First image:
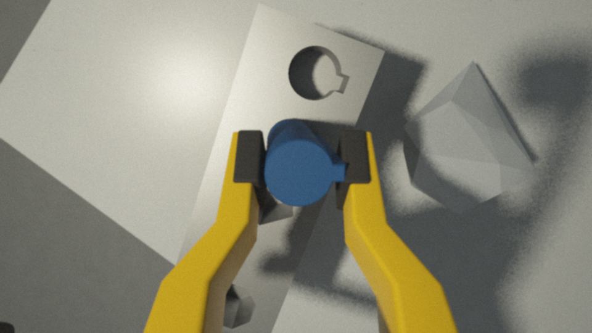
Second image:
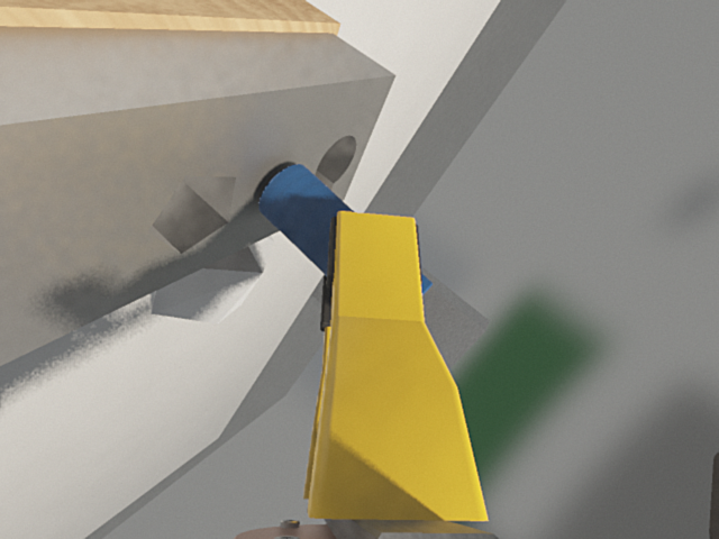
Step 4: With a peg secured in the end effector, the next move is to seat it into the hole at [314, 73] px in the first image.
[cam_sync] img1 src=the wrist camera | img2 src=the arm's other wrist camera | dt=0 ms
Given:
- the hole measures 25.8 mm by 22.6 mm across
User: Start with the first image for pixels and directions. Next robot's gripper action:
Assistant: Tilt the peg's tail end 5° left, pivoting on its tip. Roll it 20° clockwise, as seen from its tail end. Move the peg 10.4 mm right and 28.7 mm up in the image. Then push it straight in.
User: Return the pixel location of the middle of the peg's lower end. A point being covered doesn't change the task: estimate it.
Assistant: (289, 141)
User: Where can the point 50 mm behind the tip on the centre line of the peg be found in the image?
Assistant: (298, 170)
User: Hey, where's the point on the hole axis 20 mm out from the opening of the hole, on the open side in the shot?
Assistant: (316, 71)
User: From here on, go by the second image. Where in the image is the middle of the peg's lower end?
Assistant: (282, 189)
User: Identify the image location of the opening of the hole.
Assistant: (336, 163)
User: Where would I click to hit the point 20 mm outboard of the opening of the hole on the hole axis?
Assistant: (376, 194)
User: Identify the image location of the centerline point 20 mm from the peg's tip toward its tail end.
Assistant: (327, 231)
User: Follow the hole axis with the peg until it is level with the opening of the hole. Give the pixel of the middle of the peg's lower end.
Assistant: (276, 184)
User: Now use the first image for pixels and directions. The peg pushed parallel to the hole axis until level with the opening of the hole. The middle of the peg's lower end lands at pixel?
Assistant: (290, 140)
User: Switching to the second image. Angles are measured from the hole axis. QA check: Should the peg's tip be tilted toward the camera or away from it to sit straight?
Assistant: The tip should be tilted 4° away from the camera.
